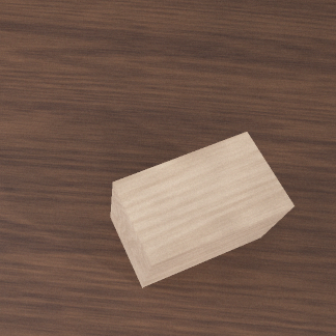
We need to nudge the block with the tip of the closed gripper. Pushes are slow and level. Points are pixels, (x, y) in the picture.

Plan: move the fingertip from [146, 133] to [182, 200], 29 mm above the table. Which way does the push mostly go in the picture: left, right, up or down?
down

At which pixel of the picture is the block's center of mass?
[192, 212]

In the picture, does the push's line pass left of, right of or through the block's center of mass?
Through it

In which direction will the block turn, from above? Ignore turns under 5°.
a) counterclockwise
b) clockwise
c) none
c
